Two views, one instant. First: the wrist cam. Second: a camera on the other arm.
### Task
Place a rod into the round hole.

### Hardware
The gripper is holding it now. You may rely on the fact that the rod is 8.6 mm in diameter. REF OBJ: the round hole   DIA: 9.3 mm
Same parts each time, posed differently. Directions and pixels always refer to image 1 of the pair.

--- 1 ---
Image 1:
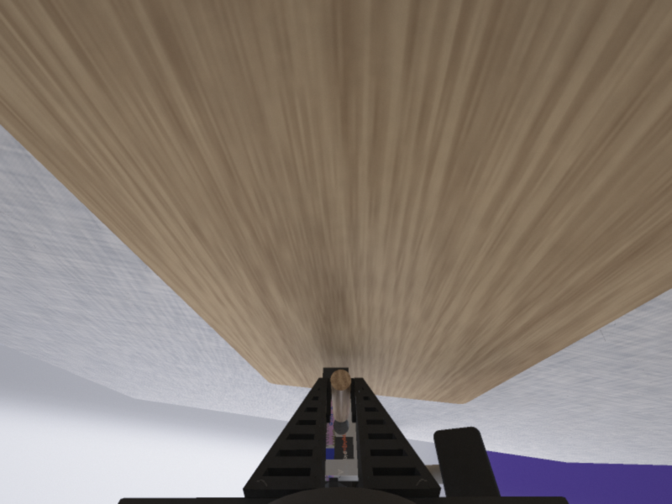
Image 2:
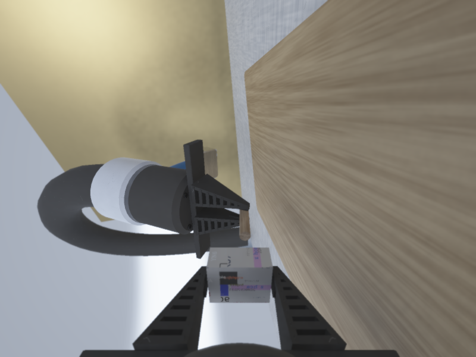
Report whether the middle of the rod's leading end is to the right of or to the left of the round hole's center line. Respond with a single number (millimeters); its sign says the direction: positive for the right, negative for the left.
0.0
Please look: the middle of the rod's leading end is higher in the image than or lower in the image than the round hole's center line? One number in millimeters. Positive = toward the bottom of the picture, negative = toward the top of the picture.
0.0
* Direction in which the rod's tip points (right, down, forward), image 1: [0.01, 0.73, 0.69]
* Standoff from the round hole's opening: 22.5 mm

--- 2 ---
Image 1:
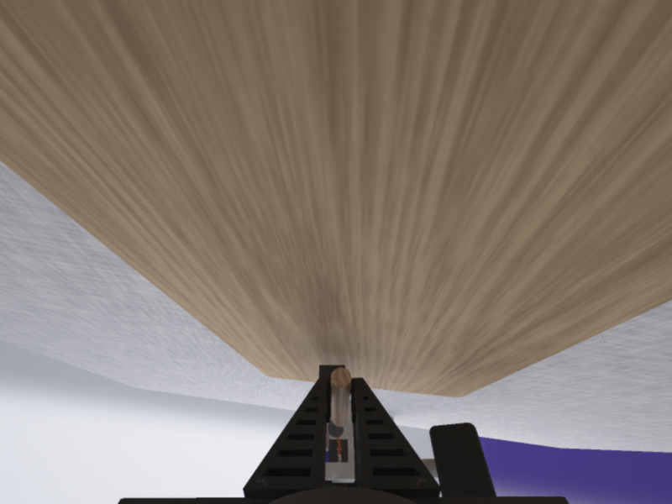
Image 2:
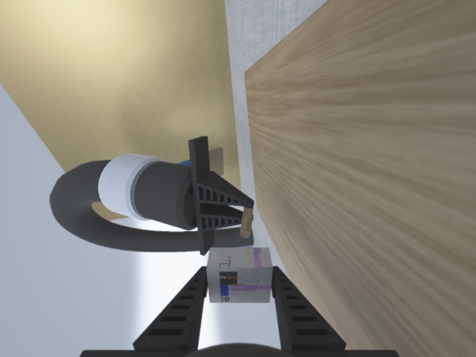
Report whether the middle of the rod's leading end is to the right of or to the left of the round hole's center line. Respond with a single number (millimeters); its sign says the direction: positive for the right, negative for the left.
+2.5
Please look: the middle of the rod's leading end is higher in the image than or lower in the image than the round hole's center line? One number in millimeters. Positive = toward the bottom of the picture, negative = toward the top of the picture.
-0.1
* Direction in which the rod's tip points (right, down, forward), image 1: [-0.01, 0.78, 0.63]
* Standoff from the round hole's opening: 22.4 mm

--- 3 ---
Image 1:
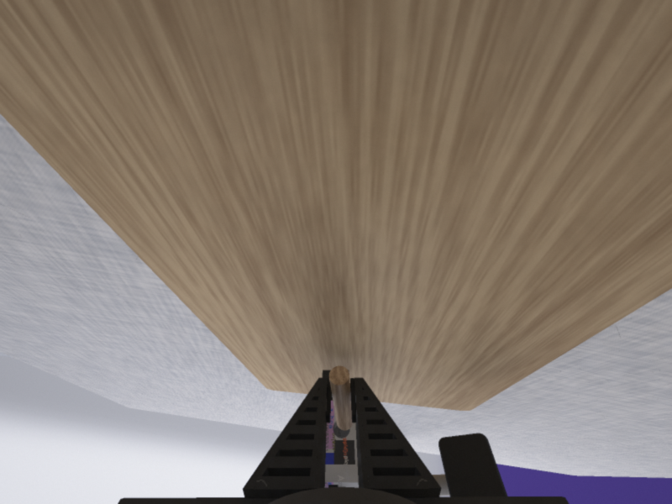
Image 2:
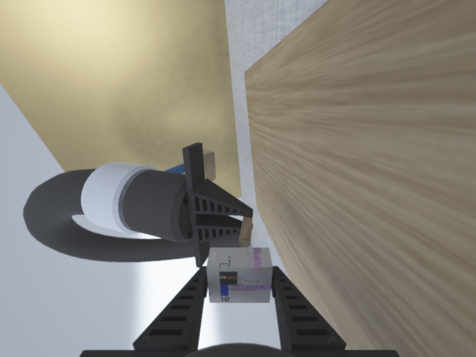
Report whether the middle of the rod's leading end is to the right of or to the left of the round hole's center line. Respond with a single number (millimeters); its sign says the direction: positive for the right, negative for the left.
+1.7
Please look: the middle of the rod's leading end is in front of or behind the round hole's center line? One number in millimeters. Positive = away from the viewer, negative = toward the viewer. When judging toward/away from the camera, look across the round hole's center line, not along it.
-0.5
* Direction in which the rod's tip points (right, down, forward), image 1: [0.07, 0.81, 0.58]
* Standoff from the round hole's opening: 13.1 mm
